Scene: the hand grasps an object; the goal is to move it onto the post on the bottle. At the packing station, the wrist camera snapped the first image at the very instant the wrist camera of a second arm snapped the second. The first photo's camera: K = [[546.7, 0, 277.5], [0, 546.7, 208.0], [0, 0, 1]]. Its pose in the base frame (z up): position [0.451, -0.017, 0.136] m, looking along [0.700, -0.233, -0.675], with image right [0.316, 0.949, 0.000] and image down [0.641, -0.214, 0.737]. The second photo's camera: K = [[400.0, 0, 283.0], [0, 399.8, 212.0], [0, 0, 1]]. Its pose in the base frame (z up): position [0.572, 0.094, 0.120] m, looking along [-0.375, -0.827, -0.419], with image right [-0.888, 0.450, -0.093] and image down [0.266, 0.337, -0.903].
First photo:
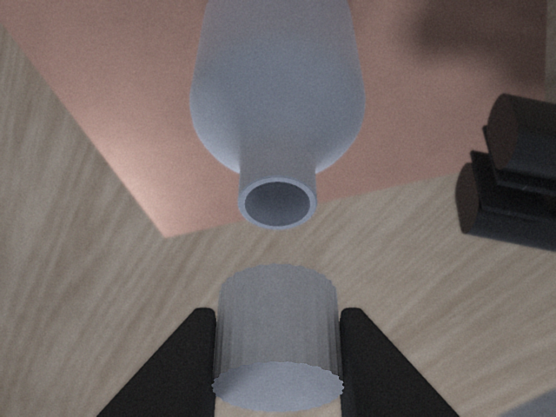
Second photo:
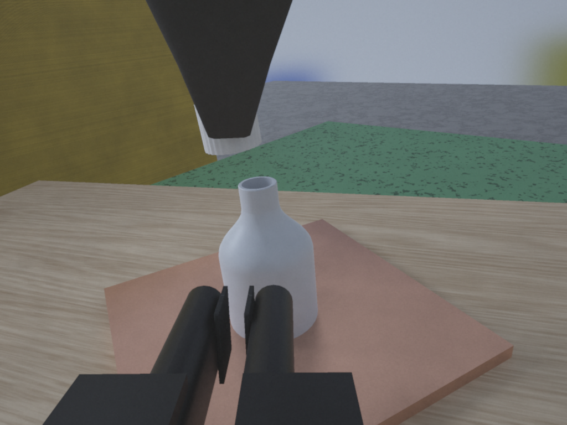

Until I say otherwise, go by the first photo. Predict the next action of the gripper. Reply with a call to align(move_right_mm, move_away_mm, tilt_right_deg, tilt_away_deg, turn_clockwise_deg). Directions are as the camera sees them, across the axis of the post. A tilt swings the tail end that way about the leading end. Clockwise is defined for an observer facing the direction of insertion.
align(-0.1, -6.9, 0, -3, 0)

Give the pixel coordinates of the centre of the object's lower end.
[278, 296]

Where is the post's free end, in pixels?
[277, 205]

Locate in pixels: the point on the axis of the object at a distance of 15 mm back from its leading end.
[277, 379]

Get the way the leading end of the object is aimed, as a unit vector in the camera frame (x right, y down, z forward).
[0.00, -0.77, 0.64]

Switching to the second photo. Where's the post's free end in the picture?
[257, 183]

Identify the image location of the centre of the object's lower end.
[233, 145]

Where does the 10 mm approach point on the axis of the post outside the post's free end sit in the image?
[254, 157]

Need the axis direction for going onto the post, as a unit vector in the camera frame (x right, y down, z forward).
[0.09, 0.90, 0.42]

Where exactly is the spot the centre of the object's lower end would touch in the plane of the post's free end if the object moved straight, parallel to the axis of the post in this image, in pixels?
[239, 185]

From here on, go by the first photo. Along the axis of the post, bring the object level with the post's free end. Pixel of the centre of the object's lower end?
[278, 228]

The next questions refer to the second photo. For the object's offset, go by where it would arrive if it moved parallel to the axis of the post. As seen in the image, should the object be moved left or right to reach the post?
Right

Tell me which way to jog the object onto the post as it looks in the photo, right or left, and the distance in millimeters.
Right, 7 millimeters
